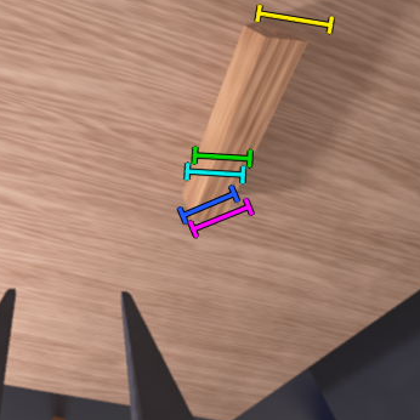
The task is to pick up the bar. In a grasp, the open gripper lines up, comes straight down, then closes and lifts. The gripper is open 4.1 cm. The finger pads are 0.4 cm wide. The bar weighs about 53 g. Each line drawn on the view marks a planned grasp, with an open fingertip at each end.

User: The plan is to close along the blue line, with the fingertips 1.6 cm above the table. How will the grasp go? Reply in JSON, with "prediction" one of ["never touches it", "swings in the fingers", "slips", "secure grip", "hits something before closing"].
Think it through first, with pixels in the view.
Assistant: Open fingertips: (182, 215) and (234, 193)
Way in: clear.
The fingers overlap it by 1.4 cm from their tips.
They meet a corner or a slope.
That's too steep for friction to hold.
Answer: {"prediction": "slips"}
